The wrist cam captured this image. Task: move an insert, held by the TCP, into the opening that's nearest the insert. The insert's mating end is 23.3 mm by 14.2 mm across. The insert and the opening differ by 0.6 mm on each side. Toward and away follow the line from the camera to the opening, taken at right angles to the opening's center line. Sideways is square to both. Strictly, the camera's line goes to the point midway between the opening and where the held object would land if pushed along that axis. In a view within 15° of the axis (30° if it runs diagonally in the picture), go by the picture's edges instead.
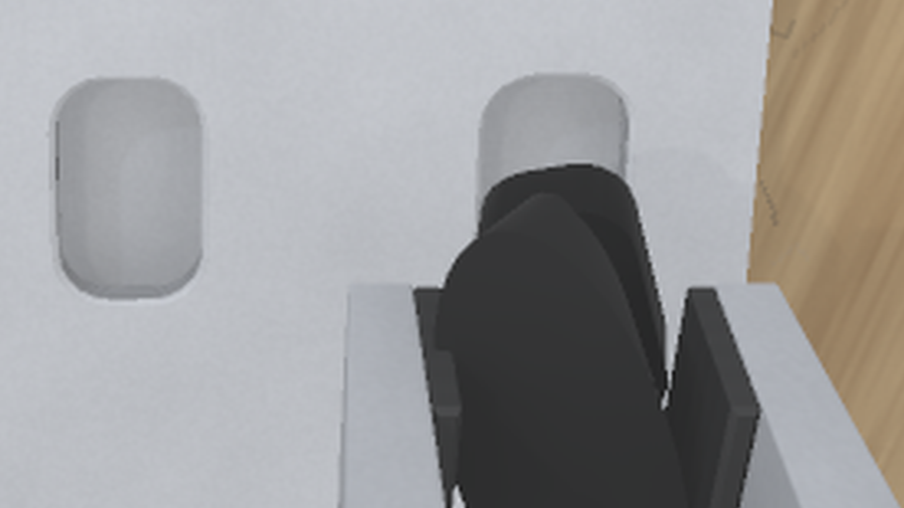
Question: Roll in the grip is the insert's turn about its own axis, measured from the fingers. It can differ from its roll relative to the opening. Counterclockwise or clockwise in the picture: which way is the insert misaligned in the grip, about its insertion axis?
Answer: counterclockwise

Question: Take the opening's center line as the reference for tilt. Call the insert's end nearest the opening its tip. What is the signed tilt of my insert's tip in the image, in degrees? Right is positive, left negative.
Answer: 18°

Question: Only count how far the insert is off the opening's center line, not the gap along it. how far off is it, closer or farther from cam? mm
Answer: closer, 2.1 mm

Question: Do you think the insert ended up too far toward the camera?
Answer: Yes

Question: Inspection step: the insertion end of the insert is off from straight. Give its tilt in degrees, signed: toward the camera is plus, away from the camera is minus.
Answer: 5°

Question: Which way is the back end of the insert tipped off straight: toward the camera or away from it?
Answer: The back end is tipped away from the camera.

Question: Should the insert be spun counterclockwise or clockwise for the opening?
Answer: Clockwise

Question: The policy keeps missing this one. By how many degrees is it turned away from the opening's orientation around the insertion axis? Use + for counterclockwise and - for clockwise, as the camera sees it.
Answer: 17°

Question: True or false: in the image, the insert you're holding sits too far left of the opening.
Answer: True

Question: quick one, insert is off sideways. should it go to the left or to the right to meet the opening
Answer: to the right

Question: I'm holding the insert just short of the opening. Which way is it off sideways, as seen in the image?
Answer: Left.
